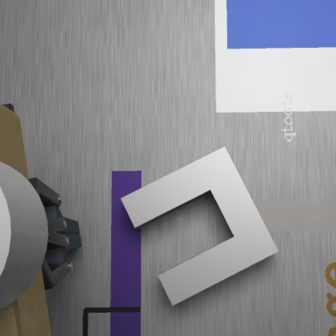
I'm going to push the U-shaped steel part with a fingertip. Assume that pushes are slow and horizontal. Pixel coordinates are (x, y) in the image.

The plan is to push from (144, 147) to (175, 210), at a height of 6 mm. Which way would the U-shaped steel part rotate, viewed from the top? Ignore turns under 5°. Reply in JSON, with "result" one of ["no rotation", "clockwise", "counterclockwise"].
{"result": "counterclockwise"}
